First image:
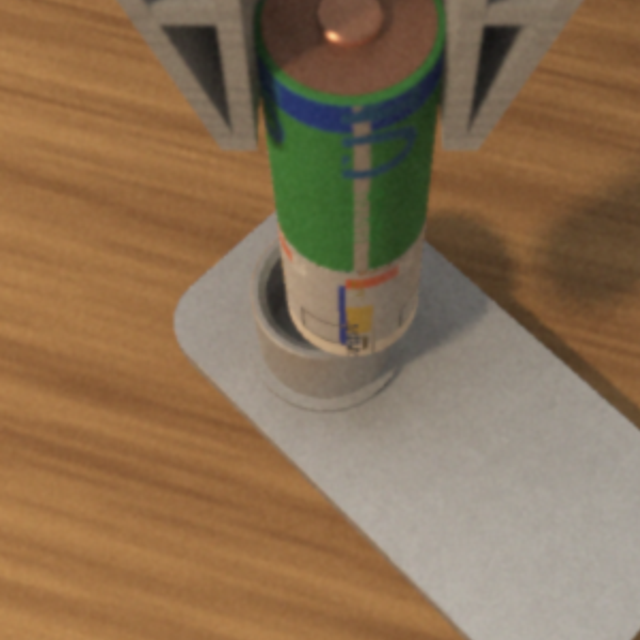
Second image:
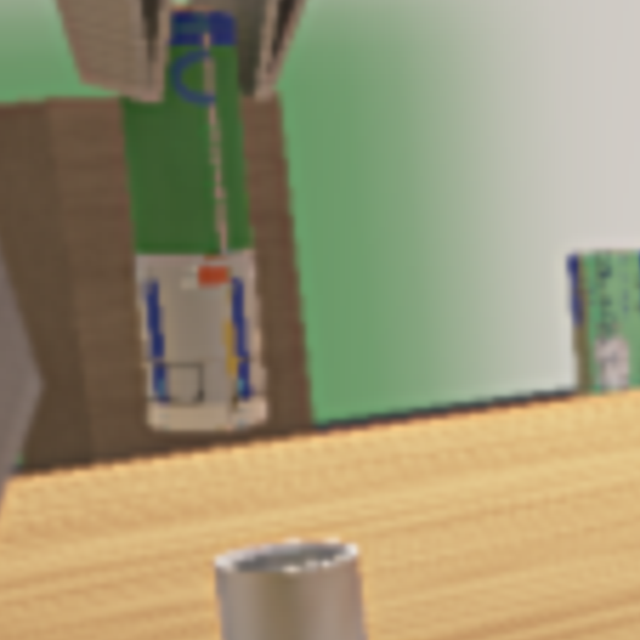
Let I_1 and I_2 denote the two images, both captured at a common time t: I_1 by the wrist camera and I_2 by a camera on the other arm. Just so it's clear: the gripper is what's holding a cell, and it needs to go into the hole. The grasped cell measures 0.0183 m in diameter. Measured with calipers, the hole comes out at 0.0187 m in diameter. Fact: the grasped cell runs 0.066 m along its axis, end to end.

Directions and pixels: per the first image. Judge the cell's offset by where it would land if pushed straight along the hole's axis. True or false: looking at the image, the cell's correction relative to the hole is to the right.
False

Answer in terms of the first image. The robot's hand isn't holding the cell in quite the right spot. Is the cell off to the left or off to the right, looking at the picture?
It's off to the right.

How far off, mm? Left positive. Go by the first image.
-4.3 mm

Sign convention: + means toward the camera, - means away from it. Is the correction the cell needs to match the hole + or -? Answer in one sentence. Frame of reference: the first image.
The correction is -.

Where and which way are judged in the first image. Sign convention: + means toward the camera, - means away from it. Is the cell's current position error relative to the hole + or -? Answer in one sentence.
The error is +.

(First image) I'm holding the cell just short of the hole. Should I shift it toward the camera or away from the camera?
I should shift it away from the camera.

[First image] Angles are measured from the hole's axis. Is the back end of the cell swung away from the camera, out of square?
Yes
